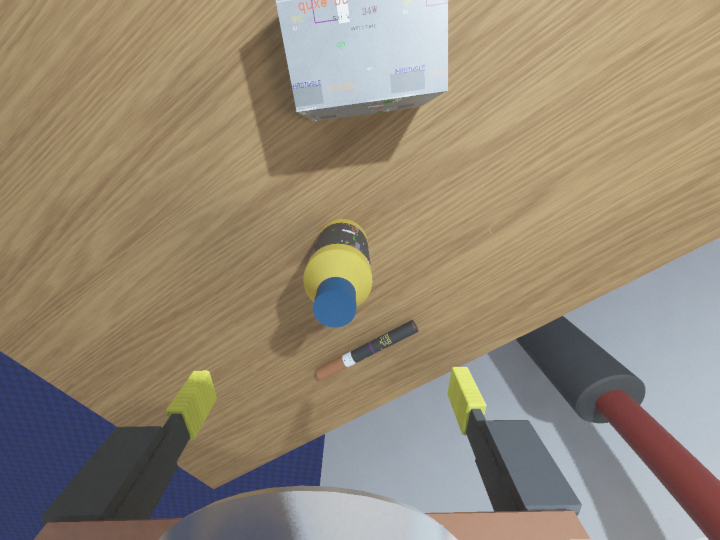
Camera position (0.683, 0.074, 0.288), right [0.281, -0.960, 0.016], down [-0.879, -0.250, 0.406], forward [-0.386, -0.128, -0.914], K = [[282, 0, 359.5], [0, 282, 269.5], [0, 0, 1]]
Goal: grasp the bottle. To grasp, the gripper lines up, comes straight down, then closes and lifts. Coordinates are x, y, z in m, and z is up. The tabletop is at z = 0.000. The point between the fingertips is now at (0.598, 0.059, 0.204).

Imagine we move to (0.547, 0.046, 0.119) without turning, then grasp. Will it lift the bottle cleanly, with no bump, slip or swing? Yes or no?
No

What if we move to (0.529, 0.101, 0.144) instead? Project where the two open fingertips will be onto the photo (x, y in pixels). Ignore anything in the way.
(181, 376) and (321, 374)

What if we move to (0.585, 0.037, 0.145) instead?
(292, 331) and (444, 329)

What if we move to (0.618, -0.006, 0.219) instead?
(392, 414) and (655, 409)

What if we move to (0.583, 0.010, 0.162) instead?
(332, 363) and (494, 361)
